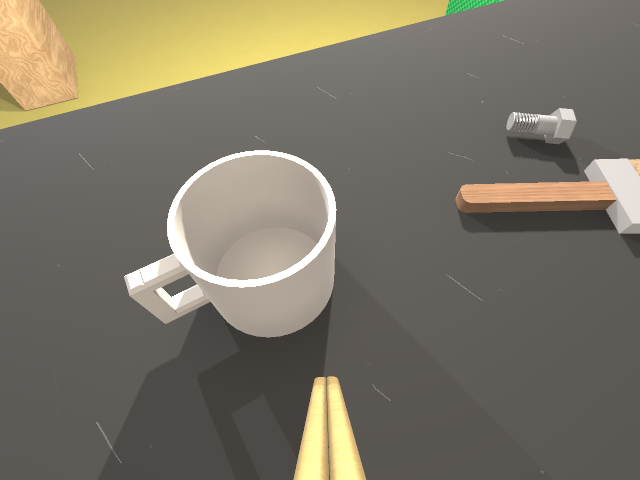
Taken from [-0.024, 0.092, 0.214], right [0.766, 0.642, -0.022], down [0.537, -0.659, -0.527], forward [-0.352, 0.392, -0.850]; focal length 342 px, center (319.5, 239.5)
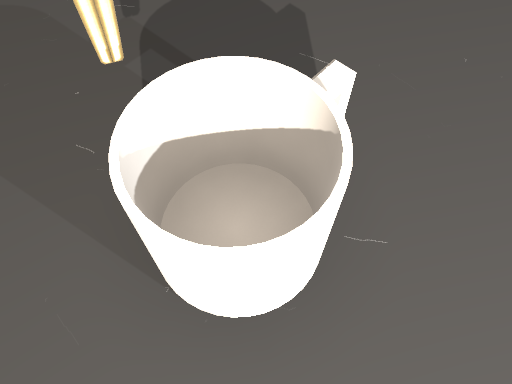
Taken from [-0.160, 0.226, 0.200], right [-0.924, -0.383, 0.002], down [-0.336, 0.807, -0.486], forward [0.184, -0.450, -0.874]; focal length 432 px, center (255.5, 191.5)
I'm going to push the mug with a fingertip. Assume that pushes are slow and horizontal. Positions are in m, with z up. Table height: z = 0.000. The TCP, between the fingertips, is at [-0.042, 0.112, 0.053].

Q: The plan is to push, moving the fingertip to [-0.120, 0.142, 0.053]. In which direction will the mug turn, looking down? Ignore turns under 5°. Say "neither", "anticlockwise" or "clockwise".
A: neither

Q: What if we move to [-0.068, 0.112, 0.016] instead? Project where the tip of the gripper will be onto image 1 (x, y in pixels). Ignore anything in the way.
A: [290, 360]
